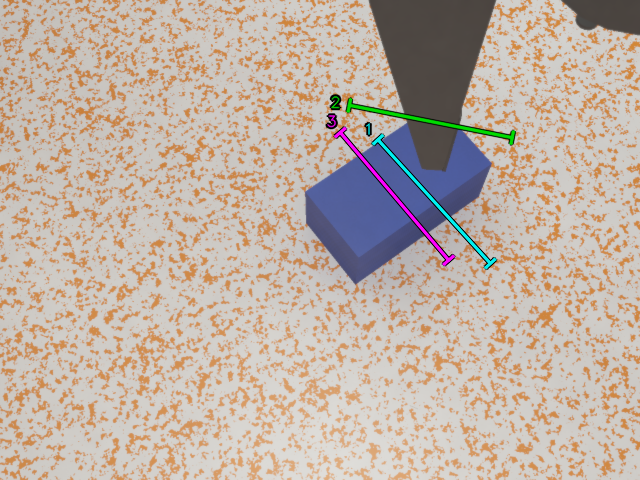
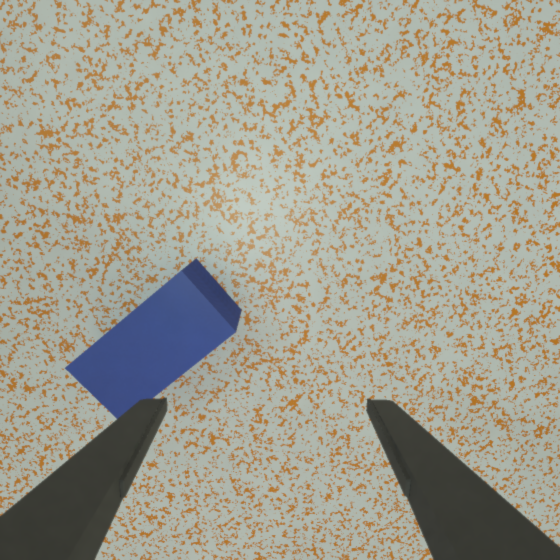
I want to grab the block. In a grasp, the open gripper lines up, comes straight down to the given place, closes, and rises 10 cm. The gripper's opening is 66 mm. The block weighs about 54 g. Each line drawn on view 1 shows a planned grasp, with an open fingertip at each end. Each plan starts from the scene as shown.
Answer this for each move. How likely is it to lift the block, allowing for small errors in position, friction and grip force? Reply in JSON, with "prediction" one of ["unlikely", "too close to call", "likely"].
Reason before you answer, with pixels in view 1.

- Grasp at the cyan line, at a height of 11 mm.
Open fingertips: (377, 139) and (490, 263)
Way in: clear.
The fingers overlap it by 19 mm from their tips.
Width at the pads: 32 mm
Once gripped, the pads press on it about 5° from head-on.
Weight: about 54 g
Center of mass: (395, 194), 11 mm horizontally from the middle of where it's gripped
The pads can hold that.
Answer: {"prediction": "likely"}

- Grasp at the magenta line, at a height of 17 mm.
Open fingertips: (340, 132) and (448, 260)
Way in: clear.
The fingers overlap it by 13 mm from their tips.
Width at the pads: 31 mm
Once gripped, the pads press on it head-on.
Weight: about 54 g
Center of mass: (395, 194), 2 mm horizontally from the middle of where it's gripped
The pads can hold that.
Answer: {"prediction": "likely"}
